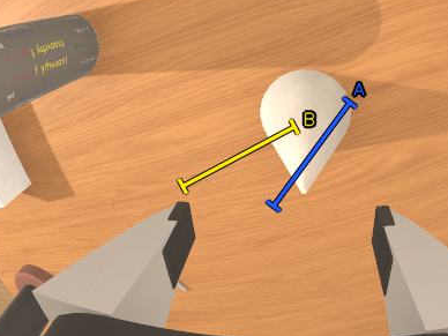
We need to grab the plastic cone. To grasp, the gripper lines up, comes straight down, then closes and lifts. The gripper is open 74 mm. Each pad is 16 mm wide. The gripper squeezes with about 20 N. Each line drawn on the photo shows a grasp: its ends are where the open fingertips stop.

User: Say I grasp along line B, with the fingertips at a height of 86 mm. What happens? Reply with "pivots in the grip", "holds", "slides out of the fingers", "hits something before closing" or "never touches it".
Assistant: never touches it
